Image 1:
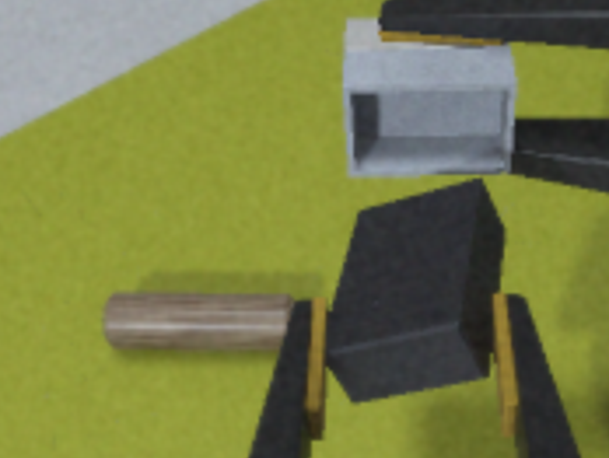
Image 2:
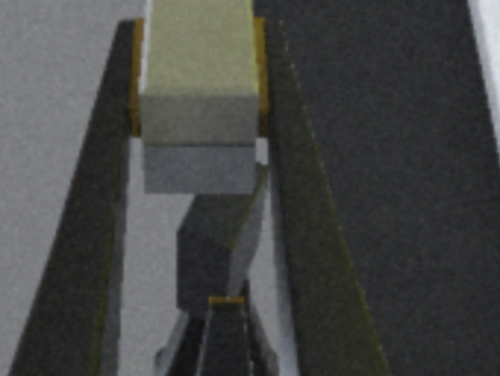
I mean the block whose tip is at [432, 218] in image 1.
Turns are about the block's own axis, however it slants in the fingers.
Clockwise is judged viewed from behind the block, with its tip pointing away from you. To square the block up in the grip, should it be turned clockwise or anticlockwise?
clockwise
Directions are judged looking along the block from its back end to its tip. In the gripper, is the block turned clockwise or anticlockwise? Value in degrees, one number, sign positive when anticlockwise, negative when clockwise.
23
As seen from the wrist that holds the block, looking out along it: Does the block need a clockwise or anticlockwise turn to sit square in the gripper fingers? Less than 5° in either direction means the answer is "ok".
clockwise
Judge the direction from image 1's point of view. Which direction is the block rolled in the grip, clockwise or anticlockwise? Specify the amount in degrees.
23° anticlockwise
